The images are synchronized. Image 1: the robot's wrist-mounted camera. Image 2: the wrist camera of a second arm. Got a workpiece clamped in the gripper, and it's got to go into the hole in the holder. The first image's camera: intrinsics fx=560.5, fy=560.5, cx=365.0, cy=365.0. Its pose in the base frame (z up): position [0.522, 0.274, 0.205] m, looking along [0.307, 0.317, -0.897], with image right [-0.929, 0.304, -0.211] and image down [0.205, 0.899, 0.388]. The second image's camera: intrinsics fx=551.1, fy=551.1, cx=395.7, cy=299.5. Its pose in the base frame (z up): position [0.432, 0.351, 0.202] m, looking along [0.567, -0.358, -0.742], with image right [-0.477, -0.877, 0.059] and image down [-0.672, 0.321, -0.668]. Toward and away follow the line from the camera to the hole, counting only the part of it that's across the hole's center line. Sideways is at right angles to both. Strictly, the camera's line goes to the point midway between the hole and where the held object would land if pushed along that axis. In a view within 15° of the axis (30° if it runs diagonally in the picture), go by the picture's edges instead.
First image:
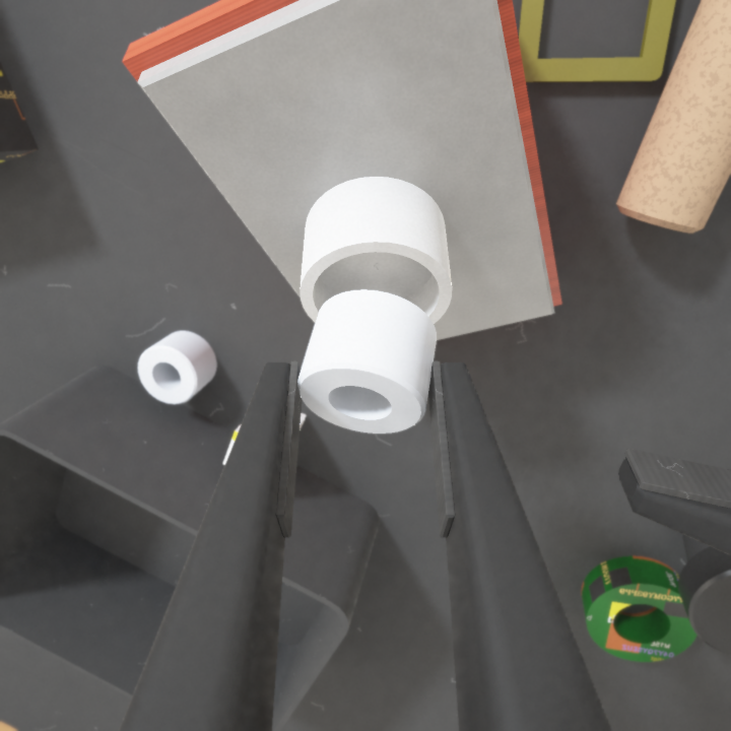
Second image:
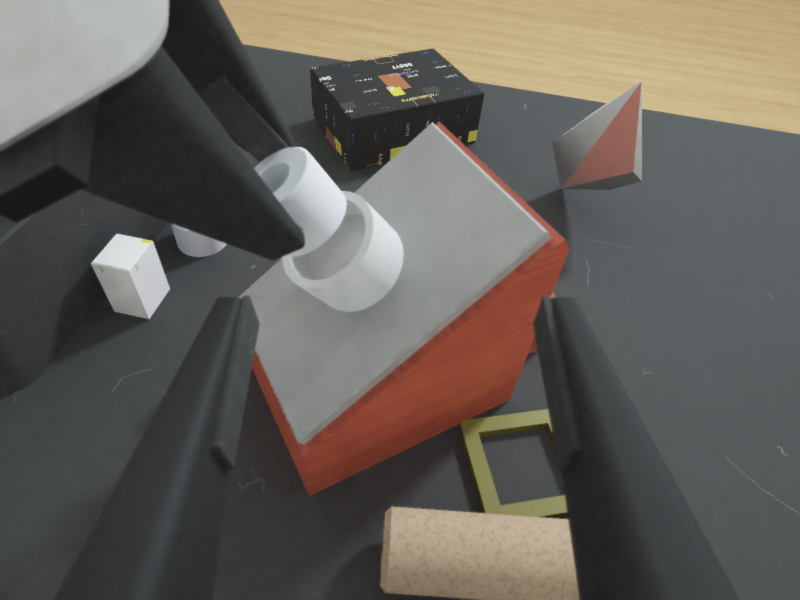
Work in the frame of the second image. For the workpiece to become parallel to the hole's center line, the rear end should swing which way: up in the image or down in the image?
down
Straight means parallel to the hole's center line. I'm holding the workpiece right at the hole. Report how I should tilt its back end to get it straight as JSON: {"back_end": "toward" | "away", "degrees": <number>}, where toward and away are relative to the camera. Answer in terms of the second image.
{"back_end": "toward", "degrees": 9}
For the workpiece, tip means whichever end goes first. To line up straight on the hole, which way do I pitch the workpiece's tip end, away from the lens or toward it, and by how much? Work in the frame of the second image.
Away from the lens, 9°
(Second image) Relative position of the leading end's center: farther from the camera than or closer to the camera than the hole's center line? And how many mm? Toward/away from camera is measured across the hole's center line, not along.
0.6 mm closer
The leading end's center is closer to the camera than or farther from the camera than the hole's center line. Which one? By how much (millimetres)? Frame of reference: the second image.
0.6 mm closer
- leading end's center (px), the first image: [376, 331]
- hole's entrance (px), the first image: [375, 297]
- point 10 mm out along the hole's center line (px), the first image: [376, 332]
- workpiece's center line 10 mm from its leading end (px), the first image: [367, 368]
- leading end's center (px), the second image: [309, 221]
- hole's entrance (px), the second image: [325, 238]
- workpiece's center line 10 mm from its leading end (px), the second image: [289, 199]
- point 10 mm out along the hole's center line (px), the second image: [307, 223]
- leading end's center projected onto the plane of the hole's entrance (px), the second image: [328, 237]
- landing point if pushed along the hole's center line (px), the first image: [375, 294]
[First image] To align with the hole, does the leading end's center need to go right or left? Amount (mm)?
0.0 mm
